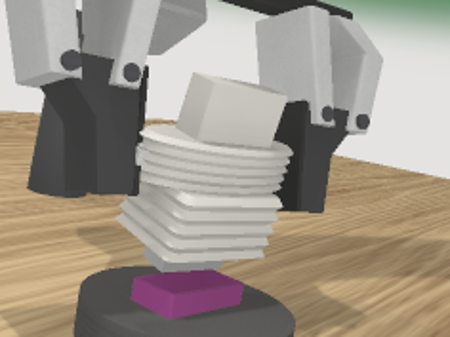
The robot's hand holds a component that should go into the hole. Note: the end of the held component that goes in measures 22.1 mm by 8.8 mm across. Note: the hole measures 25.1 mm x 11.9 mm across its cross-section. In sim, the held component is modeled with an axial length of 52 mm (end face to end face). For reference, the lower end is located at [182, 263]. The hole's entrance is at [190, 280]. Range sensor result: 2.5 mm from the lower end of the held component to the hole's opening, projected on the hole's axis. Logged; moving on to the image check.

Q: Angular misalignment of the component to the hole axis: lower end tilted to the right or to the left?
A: Left
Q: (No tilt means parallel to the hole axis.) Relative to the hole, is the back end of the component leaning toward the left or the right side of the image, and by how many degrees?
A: Toward the right side, 9 degrees
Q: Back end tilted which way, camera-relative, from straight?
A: Toward the camera.
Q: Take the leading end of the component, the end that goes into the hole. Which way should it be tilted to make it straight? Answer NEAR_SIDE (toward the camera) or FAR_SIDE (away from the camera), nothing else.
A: NEAR_SIDE
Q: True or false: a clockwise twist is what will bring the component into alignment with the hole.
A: False
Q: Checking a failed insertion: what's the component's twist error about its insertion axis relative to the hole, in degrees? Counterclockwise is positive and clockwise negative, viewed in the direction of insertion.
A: -5°
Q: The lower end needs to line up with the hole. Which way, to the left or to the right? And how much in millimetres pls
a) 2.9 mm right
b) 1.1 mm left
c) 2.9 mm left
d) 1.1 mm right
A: a
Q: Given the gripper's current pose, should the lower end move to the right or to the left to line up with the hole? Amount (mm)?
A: 2.9 mm right
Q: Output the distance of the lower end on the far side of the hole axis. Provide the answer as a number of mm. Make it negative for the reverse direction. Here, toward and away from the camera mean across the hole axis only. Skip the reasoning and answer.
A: 6.5
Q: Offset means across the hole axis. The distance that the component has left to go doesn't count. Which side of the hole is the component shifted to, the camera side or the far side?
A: The far side, 6.5 mm.
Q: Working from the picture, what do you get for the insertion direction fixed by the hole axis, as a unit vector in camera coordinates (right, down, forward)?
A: [-0.16, 0.98, 0.14]
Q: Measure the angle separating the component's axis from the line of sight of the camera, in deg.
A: 67
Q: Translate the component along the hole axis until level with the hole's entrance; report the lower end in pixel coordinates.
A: [181, 271]
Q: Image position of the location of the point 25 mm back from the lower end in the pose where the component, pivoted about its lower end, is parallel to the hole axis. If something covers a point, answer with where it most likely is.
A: [196, 174]
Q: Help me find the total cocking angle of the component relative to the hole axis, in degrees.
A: 11
